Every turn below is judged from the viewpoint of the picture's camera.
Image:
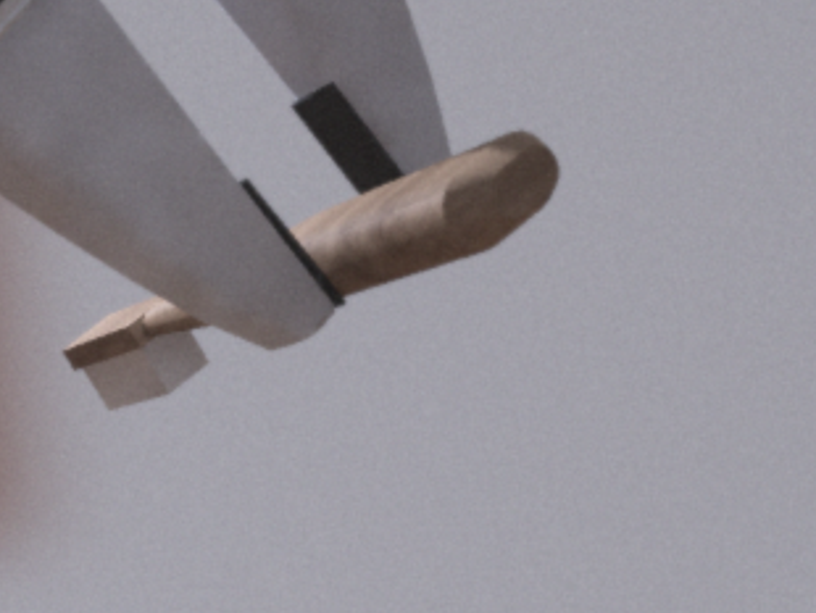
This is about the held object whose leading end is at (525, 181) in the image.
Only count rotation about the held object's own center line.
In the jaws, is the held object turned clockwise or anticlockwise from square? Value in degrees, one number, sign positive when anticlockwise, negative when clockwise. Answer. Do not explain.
-10
